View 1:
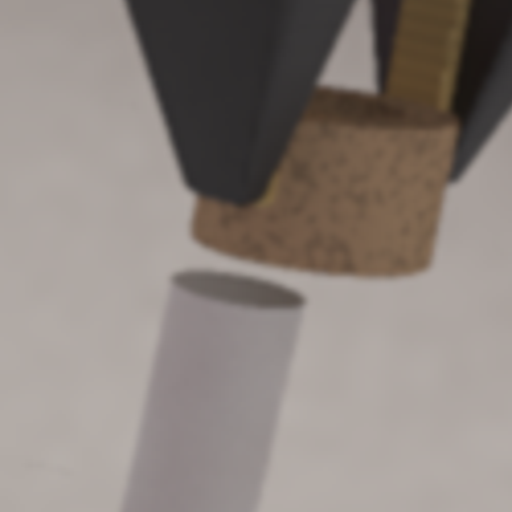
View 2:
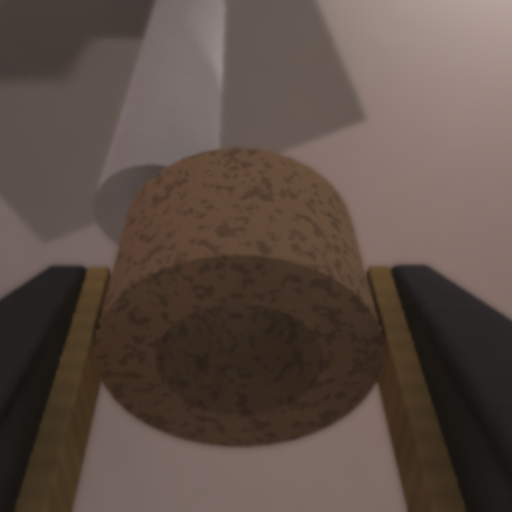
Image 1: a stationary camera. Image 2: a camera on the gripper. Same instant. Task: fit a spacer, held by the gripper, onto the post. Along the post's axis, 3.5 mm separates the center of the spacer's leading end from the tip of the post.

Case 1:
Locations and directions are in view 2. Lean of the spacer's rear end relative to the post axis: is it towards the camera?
yes
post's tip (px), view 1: [238, 289]
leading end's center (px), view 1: [309, 250]
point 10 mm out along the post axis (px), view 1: [260, 190]
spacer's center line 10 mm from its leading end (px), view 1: [327, 151]
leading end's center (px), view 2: [238, 242]
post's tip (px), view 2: [155, 213]
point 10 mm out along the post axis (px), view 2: [142, 286]
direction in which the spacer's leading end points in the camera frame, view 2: [0.01, -0.49, 0.87]
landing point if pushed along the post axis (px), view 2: [238, 218]
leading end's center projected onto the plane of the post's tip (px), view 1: [301, 285]
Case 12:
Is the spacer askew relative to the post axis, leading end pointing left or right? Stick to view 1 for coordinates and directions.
right
